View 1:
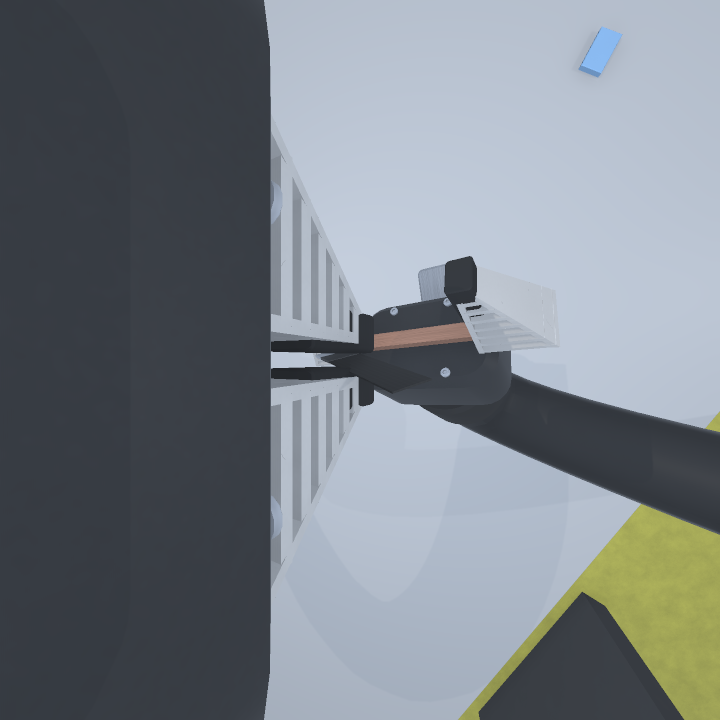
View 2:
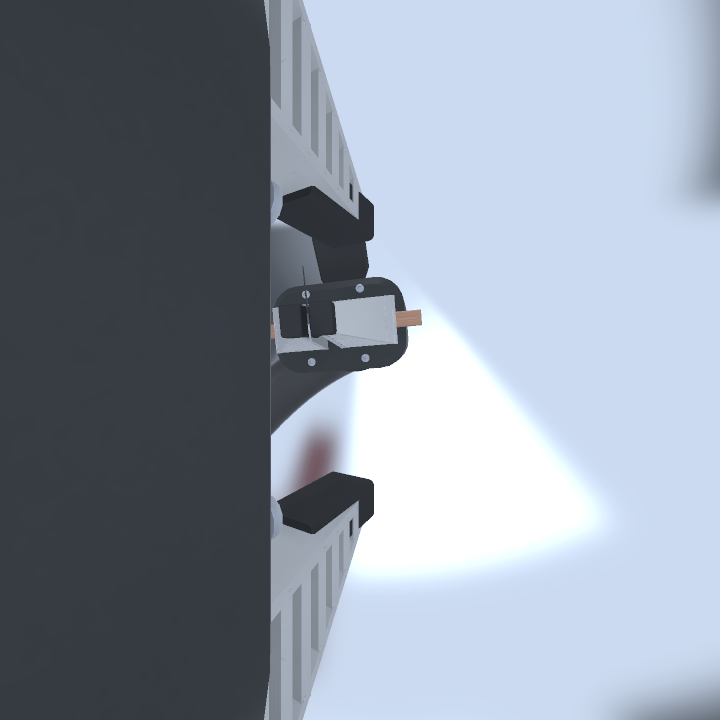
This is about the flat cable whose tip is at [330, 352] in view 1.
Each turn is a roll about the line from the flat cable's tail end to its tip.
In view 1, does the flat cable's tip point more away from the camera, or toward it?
away
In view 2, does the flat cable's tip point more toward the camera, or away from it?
toward
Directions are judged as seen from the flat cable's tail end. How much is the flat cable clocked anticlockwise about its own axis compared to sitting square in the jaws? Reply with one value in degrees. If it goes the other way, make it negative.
14.0
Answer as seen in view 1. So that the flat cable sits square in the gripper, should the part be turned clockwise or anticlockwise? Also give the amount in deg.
14.0 degrees clockwise
